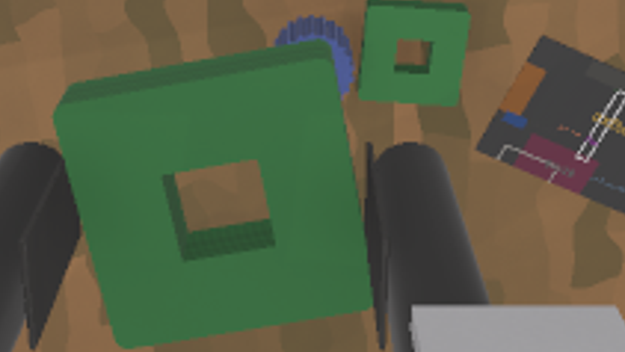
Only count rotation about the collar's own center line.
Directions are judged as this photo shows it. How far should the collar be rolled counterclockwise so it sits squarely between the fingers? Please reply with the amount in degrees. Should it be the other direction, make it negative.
-11
